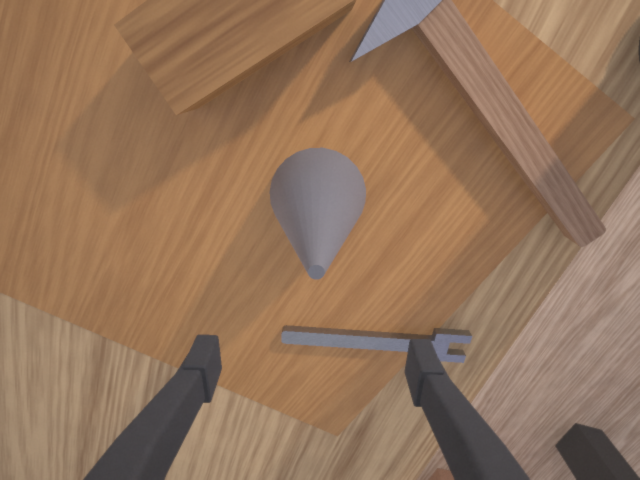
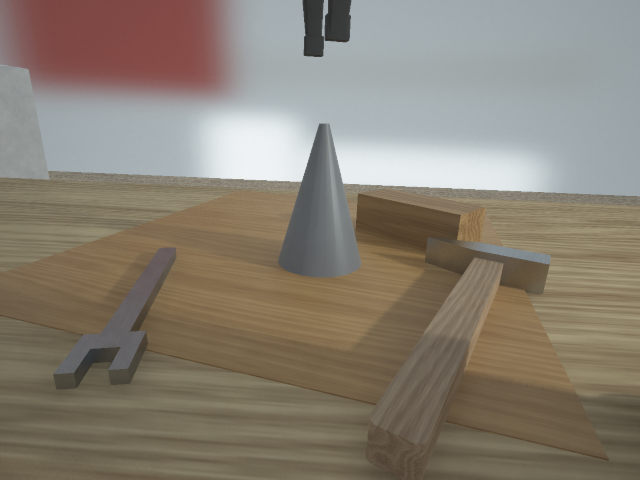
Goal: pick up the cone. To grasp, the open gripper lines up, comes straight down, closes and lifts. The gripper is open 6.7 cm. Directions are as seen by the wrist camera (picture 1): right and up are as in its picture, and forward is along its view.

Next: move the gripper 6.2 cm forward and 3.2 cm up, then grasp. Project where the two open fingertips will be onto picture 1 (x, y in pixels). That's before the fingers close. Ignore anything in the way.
(252, 255) and (378, 258)

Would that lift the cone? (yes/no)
yes

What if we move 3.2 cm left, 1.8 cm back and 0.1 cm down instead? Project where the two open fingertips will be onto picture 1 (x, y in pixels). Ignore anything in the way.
(100, 374) and (317, 378)

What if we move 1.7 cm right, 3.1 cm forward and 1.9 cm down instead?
(276, 372) and (427, 375)
